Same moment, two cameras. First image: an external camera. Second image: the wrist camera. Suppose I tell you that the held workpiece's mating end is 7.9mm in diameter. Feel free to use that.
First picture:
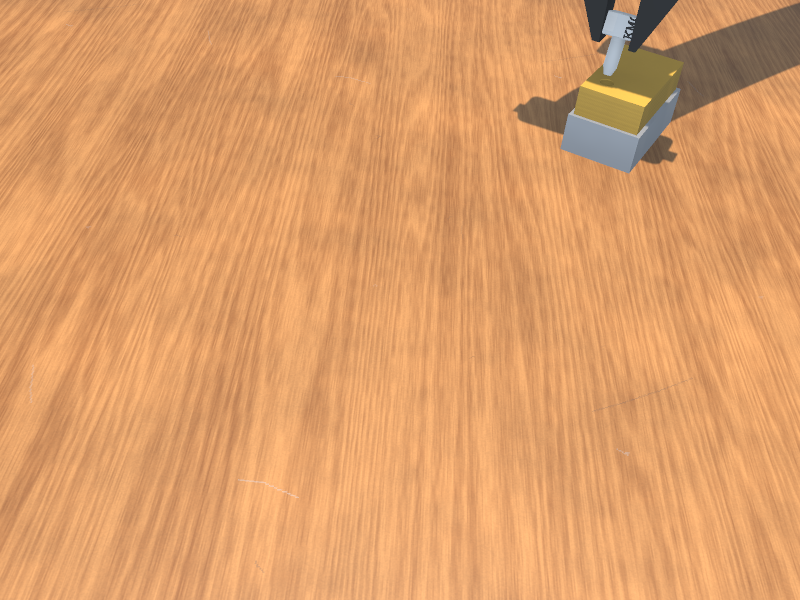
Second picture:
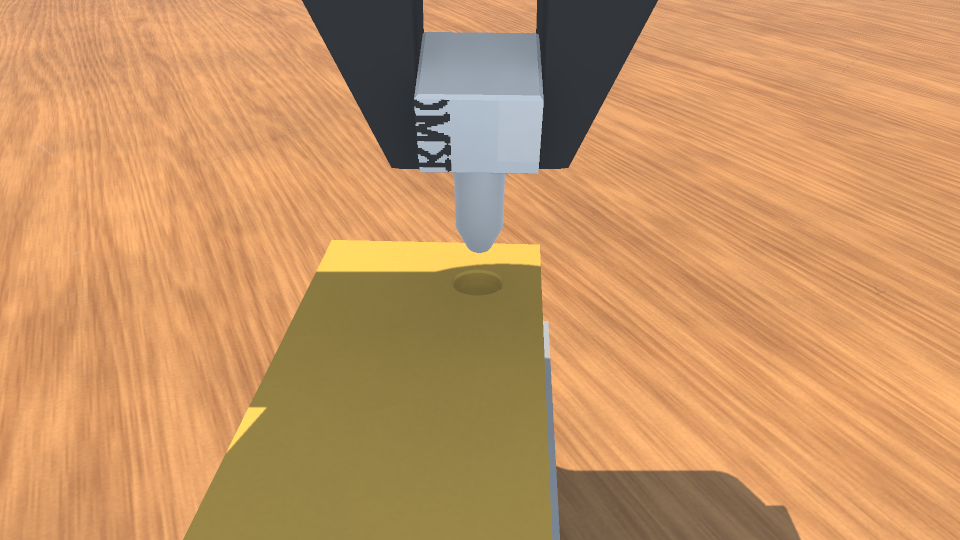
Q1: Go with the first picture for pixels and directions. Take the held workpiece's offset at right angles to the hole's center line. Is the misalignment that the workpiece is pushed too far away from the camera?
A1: No

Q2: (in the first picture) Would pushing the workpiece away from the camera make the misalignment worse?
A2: No

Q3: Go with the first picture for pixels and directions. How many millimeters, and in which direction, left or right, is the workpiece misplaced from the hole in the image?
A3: 0.9 mm, left

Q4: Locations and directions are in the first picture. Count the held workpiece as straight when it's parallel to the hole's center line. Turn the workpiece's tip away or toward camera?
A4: away

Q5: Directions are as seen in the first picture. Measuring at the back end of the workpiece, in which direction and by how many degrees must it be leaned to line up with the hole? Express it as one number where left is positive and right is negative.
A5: +4°
